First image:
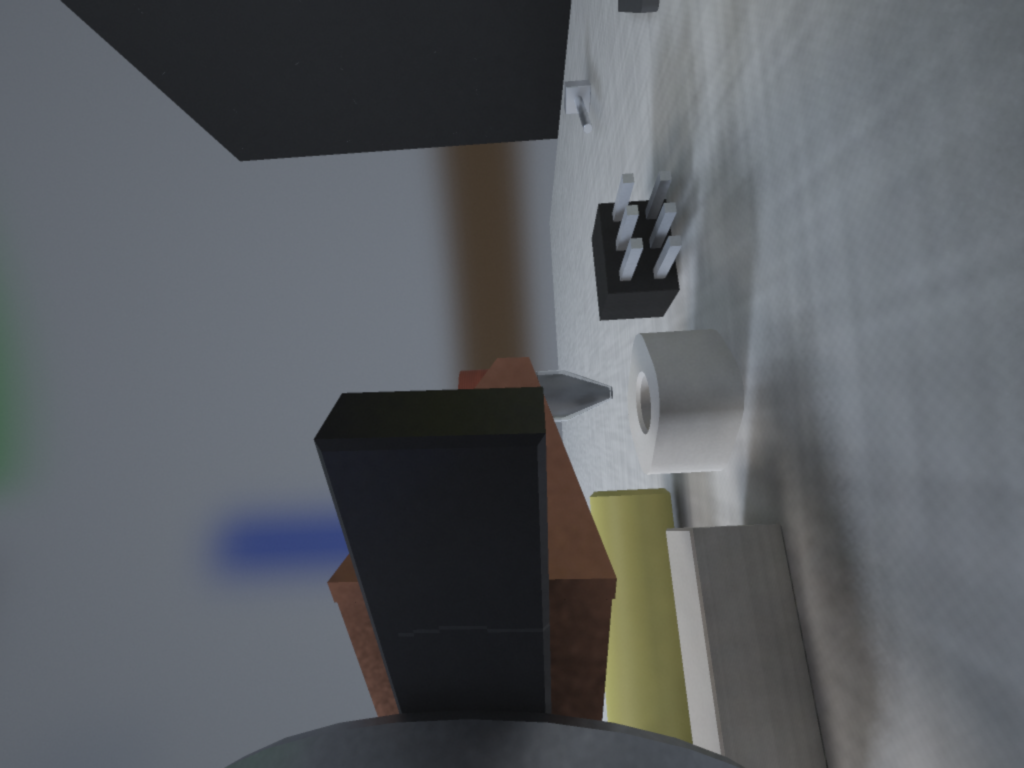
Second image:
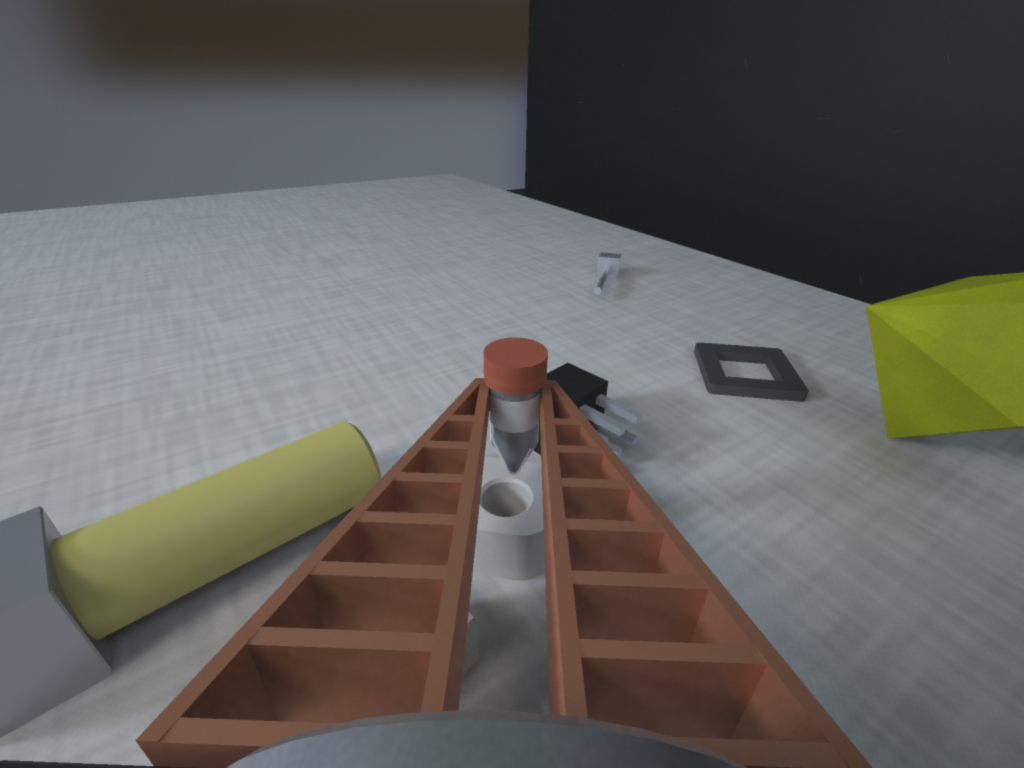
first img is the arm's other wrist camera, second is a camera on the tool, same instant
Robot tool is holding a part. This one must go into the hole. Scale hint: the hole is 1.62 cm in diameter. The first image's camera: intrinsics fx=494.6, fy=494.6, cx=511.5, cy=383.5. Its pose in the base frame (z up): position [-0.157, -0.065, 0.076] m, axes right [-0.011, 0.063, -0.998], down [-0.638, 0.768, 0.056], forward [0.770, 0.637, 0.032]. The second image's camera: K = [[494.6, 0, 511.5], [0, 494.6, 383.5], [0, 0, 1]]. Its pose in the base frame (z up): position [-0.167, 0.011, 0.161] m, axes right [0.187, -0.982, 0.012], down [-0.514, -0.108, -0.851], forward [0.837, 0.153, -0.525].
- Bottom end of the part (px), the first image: (611, 392)
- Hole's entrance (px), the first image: (643, 402)
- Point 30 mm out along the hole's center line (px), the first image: (540, 408)
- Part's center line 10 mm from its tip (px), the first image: (578, 394)
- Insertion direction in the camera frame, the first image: [1.00, -0.06, -0.03]
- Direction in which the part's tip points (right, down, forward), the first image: [1.00, -0.06, -0.03]
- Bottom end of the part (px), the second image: (513, 471)
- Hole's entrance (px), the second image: (505, 496)
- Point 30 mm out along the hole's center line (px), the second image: (506, 423)
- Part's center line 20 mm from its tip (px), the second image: (514, 421)
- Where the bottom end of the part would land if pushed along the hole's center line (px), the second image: (513, 490)
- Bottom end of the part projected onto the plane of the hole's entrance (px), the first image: (641, 391)
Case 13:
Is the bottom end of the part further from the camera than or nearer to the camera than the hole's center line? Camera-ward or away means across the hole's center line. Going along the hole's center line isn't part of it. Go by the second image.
Further
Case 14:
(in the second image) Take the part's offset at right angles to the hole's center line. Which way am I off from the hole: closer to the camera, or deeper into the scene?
Deeper into the scene.
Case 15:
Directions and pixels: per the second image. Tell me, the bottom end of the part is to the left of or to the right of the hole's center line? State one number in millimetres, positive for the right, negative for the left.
2.5
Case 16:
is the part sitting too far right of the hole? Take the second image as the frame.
yes
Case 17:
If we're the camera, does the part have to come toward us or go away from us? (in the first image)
toward us
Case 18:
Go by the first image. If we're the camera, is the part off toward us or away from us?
away from us
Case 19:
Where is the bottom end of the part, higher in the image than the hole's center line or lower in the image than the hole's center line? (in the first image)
Higher
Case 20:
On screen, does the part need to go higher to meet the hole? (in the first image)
No
